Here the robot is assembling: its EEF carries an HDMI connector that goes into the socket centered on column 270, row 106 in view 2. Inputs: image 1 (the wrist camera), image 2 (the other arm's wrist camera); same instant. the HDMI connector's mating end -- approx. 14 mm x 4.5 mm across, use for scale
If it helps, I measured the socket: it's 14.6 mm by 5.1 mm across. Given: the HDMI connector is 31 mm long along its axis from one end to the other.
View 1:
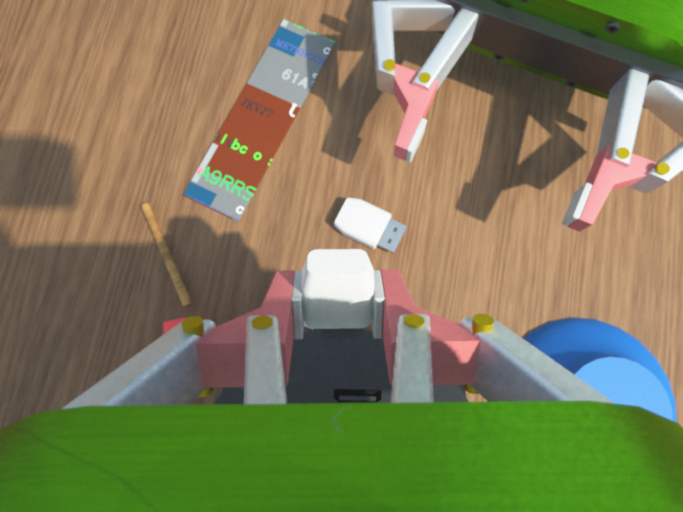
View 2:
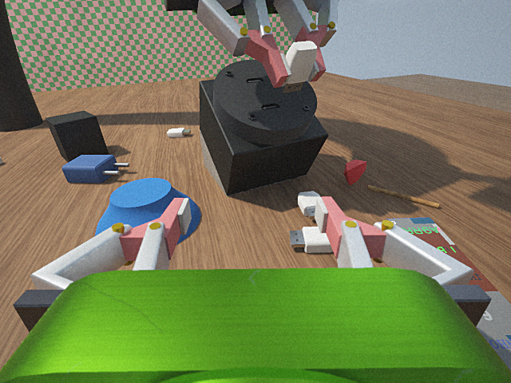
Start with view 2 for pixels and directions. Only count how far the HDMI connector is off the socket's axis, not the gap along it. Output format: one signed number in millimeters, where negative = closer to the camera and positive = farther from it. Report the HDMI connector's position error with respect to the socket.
-4

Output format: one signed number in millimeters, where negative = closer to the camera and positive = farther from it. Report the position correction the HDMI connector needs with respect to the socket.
4

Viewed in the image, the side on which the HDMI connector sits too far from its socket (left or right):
Right
